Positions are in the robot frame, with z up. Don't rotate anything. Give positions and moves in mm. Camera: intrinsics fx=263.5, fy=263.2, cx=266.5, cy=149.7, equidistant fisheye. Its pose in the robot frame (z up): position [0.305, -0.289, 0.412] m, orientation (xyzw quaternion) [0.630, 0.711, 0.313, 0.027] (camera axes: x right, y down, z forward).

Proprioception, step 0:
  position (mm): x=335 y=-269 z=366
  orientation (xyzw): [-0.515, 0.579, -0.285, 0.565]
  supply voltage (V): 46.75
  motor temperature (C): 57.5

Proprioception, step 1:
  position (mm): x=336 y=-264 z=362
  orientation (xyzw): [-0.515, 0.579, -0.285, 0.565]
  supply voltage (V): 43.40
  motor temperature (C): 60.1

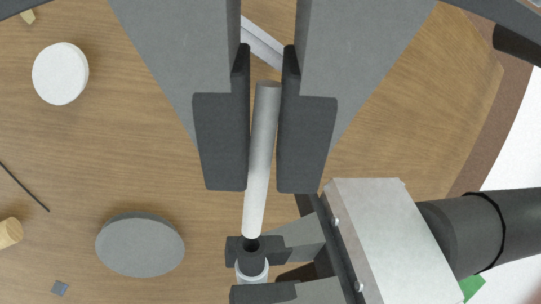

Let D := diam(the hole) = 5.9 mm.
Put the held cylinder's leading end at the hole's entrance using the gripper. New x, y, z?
x=347 y=-261 z=358
